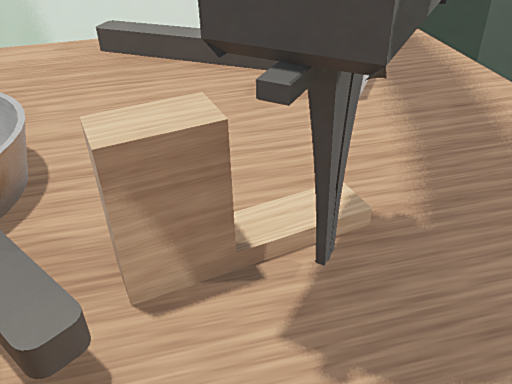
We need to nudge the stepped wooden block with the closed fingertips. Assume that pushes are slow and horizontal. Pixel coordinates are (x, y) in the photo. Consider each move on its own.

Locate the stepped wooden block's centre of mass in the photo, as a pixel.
[190, 204]

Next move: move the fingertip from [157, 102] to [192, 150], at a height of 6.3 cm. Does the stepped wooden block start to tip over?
Yes

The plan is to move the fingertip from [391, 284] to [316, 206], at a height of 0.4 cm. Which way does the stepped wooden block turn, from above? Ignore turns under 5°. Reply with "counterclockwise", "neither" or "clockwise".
counterclockwise
